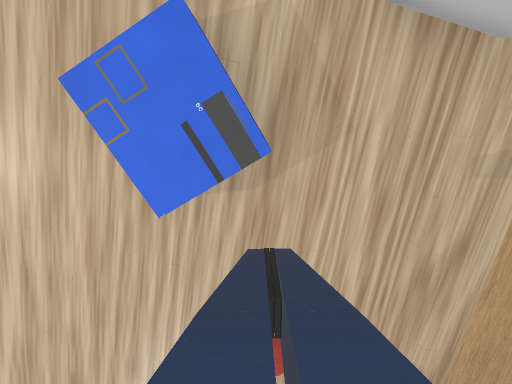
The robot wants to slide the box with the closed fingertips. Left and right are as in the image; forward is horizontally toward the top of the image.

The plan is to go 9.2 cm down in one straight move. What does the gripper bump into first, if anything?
Nothing
